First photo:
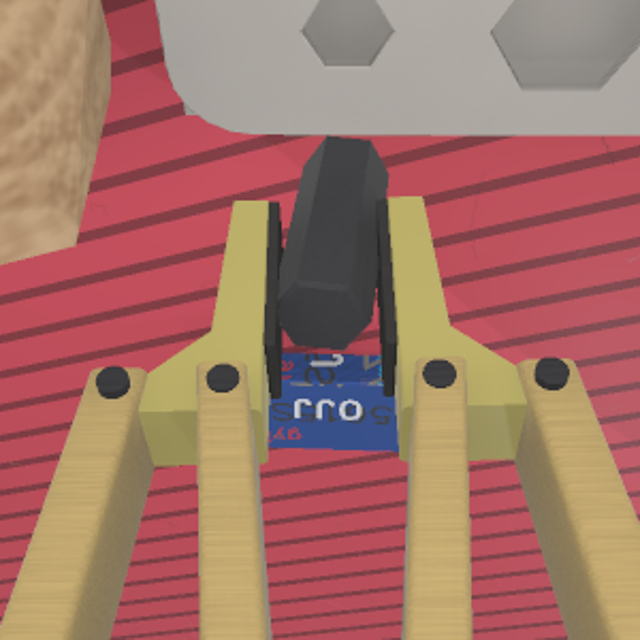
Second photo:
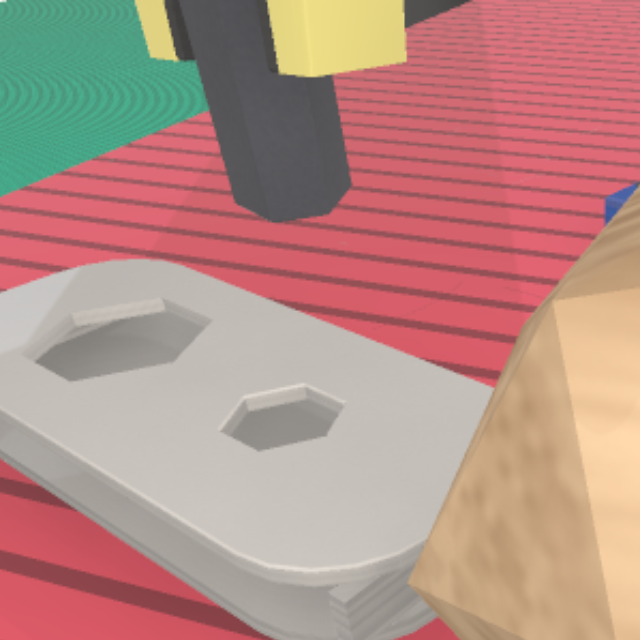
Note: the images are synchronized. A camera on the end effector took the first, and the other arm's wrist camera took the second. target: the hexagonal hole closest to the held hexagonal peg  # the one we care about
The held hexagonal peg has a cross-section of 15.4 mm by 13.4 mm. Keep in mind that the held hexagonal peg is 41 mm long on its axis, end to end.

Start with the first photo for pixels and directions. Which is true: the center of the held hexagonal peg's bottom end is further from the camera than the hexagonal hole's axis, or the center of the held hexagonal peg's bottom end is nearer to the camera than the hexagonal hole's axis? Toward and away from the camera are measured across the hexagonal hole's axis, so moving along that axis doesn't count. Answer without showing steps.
further
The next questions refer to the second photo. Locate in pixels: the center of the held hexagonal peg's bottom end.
[295, 199]
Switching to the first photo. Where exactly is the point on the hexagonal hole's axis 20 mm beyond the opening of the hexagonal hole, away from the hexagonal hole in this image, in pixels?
[344, 92]
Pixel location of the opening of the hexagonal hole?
[347, 32]
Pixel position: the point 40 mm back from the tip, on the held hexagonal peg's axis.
[320, 316]
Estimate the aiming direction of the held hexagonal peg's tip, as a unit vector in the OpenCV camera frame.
[0.13, -0.66, 0.74]
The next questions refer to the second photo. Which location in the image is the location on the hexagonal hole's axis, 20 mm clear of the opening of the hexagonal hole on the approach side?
[252, 287]
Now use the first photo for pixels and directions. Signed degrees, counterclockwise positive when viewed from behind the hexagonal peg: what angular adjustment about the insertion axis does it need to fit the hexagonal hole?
+4
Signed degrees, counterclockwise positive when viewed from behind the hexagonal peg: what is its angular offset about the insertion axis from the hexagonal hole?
-4
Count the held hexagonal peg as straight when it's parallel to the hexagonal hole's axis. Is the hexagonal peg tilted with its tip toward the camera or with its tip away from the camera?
It's tilted 5° with its tip away from the camera.
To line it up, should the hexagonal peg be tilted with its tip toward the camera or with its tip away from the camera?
Tilt it 5° with its tip toward the camera.
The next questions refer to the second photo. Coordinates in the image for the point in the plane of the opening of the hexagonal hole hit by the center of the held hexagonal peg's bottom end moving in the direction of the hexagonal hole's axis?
[332, 385]
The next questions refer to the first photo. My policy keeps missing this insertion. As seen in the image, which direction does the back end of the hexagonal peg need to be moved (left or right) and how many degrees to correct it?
Right, 4 degrees
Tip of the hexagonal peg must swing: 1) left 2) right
1
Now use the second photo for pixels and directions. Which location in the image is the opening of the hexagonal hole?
[283, 415]
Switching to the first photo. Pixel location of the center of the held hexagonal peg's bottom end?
[346, 167]
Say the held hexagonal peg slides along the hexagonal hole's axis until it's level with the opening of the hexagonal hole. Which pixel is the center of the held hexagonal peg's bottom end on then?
[350, 77]
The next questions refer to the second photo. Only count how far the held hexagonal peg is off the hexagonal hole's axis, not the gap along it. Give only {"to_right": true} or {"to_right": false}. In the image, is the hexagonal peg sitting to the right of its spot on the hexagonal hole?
{"to_right": true}
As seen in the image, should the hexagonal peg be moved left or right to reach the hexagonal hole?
Left
